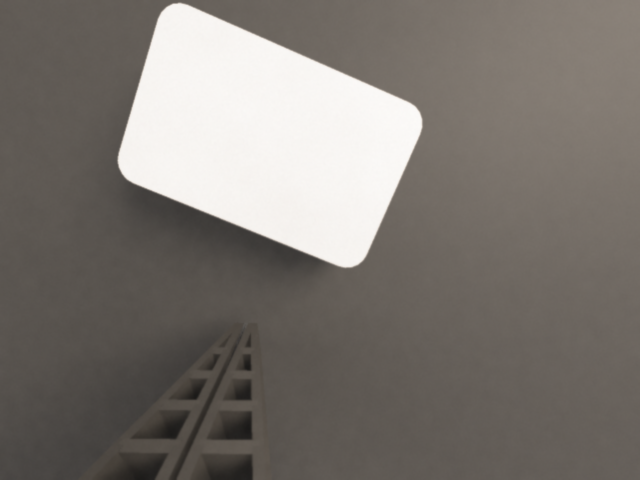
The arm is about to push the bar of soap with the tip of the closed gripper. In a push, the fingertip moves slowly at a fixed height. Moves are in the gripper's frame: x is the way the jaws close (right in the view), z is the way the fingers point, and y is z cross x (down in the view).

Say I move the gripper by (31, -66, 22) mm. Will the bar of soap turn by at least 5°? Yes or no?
Yes

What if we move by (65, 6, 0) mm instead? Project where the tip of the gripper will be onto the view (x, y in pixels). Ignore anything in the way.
(400, 348)

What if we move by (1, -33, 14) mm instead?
(249, 252)

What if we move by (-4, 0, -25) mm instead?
(214, 397)
